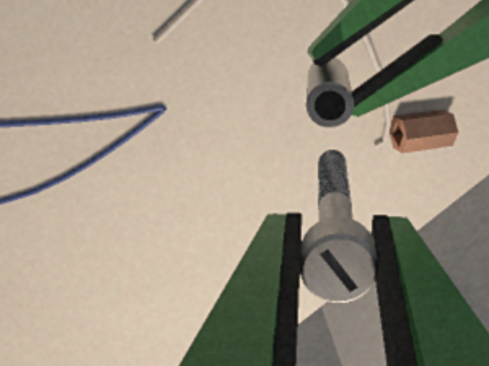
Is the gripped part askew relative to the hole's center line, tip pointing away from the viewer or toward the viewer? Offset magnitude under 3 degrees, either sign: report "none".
none
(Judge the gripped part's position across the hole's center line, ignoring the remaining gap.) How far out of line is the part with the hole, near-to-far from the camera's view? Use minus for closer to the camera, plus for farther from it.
+4 mm
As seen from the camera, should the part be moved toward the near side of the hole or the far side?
near
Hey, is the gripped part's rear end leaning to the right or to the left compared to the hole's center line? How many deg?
0 degrees
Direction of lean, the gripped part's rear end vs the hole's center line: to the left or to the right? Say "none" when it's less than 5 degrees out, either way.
none
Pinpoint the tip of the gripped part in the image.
(332, 161)
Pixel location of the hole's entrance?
(330, 105)
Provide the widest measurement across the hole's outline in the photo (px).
32
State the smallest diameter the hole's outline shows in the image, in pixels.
30
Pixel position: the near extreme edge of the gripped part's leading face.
(331, 148)
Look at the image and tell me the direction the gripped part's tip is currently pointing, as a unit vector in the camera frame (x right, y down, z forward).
[-0.01, -0.28, 0.96]
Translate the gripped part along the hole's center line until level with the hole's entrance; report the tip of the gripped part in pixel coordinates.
(329, 123)
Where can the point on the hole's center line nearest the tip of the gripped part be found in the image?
(332, 141)
